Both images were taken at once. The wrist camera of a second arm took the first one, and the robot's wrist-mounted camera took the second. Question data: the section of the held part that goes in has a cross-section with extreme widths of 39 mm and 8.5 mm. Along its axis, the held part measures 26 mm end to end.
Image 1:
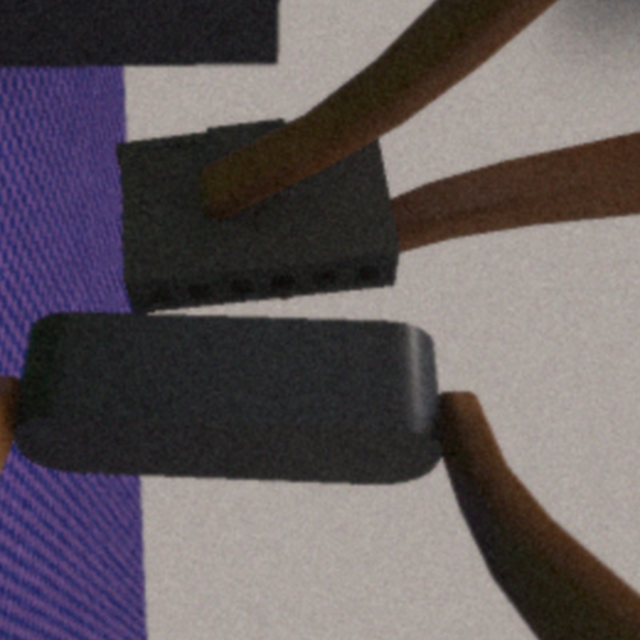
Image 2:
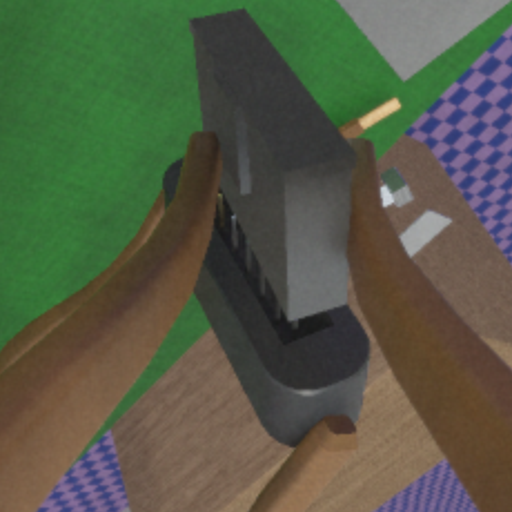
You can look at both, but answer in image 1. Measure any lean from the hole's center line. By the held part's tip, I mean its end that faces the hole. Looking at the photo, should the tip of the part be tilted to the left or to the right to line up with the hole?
To the left.

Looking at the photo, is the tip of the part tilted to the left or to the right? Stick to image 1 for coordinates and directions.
To the right.

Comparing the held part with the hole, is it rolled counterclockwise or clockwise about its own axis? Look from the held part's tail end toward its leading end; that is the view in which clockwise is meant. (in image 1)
Clockwise

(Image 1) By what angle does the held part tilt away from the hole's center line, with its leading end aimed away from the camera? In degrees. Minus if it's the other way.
0.4

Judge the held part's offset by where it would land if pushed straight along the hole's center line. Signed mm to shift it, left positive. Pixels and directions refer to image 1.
5.7 mm

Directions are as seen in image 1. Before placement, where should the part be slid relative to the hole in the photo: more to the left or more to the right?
It should be slid more to the left.

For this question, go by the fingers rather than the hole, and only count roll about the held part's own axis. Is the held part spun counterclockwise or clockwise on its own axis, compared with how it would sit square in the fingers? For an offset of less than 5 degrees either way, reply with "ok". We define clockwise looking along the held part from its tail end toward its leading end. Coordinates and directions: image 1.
Counterclockwise
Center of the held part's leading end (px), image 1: (261, 285)
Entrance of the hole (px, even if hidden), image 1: (219, 349)
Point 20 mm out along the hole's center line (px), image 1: (224, 235)
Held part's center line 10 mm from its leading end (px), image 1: (255, 230)
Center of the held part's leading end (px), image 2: (268, 224)
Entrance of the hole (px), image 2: (255, 246)
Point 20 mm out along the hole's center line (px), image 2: (255, 158)
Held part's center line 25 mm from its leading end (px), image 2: (261, 86)
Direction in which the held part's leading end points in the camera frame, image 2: [0.05, 0.79, 0.61]
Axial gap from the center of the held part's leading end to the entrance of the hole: 11.0 mm
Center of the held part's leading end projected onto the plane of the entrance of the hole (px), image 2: (267, 270)
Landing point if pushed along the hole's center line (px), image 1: (260, 350)

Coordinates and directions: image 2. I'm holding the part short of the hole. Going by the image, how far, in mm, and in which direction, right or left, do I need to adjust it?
2.2 mm, left

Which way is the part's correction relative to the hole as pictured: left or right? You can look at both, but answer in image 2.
Left
